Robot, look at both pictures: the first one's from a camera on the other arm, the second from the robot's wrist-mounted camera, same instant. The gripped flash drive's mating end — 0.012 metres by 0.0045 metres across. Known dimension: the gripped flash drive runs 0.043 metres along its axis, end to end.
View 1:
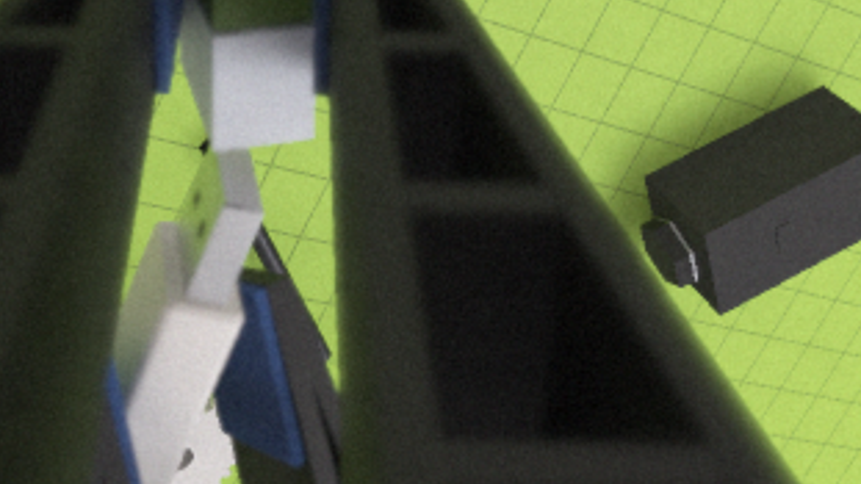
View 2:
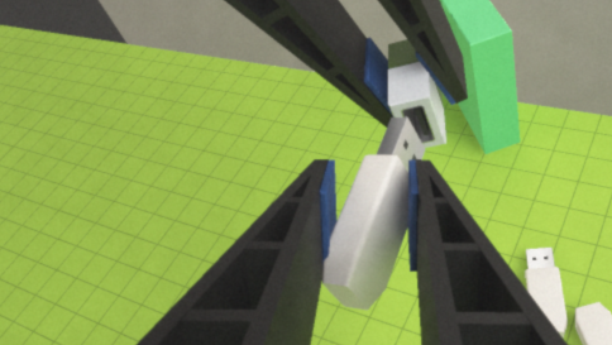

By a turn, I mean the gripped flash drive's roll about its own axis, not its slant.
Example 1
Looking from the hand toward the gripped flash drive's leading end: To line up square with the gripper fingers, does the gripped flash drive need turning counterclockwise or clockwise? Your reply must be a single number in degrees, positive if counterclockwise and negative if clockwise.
-24
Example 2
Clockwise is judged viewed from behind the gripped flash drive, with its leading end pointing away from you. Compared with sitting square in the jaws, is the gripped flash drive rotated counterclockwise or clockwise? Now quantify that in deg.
Counterclockwise, 24 degrees
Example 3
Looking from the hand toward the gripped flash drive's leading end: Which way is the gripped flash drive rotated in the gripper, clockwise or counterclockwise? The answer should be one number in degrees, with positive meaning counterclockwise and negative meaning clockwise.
+24
